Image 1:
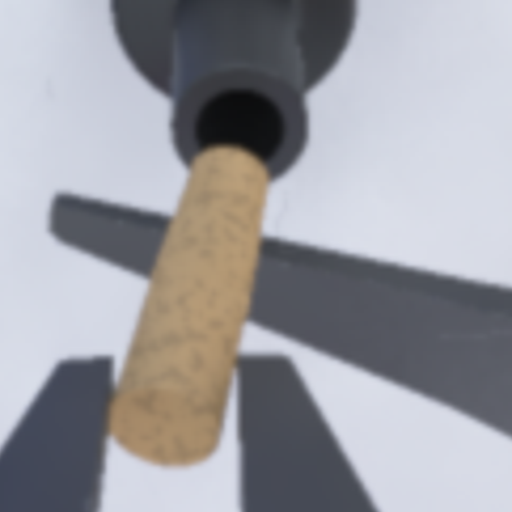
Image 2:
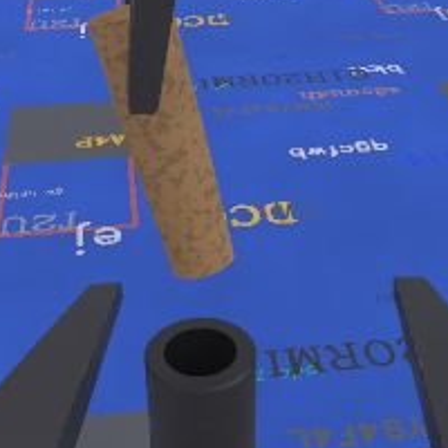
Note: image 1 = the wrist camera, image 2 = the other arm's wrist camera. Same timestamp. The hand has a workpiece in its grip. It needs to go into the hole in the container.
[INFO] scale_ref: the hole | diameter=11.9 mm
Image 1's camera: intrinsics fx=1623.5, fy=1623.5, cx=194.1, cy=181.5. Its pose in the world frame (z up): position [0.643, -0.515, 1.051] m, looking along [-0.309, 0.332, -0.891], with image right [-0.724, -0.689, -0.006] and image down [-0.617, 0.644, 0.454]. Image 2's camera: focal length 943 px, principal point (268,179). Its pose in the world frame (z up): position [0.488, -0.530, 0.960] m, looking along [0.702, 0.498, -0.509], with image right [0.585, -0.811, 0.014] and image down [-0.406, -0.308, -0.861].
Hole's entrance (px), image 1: (239,129)
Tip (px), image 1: (229,180)
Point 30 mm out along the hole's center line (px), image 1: (244,241)
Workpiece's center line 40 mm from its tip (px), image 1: (164,425)
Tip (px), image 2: (203,262)
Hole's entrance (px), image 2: (200,351)
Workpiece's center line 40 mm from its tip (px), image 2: (129,13)
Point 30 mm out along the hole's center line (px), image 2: (195,194)
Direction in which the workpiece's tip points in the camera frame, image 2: [0.23, 0.90, 0.36]
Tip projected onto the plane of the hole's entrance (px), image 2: (205,344)
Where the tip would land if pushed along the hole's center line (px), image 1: (227,123)
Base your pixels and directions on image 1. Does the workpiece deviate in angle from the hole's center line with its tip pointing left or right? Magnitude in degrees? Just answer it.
Right, 11°
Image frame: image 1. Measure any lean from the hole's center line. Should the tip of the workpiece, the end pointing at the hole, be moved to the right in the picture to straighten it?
No
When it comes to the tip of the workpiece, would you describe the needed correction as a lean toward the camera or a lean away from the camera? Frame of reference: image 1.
Away
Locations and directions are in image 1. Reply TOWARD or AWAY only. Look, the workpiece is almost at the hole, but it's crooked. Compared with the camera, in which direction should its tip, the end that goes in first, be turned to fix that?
AWAY
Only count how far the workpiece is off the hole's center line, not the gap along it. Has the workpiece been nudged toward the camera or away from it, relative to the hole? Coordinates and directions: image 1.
Toward it
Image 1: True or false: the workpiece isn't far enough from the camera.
True
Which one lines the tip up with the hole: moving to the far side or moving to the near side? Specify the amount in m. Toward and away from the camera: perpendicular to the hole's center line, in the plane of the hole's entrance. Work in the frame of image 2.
Near side, 0.002 m
